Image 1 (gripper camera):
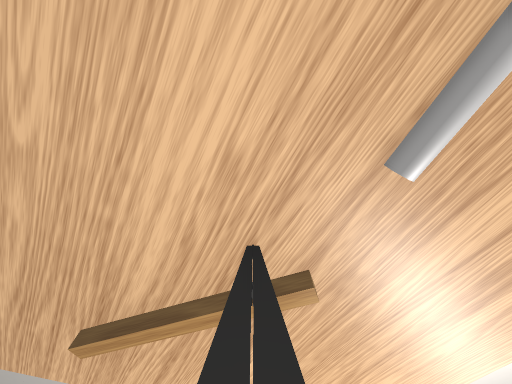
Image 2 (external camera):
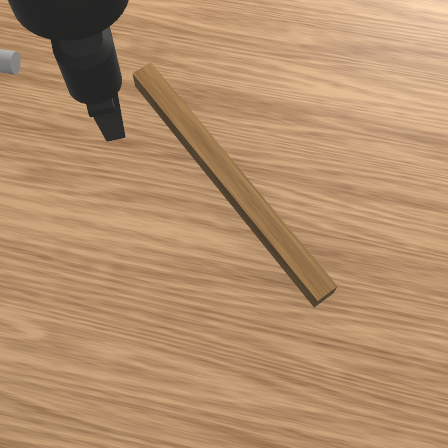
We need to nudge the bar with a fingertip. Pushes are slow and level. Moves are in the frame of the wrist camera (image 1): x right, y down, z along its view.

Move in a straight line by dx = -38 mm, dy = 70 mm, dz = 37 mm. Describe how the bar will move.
It slides, and turns clockwise by about 15° (seen from above).

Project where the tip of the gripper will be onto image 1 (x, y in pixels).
[213, 316]

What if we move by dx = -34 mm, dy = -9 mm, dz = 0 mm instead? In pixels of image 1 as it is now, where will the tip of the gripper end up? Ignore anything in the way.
[208, 240]
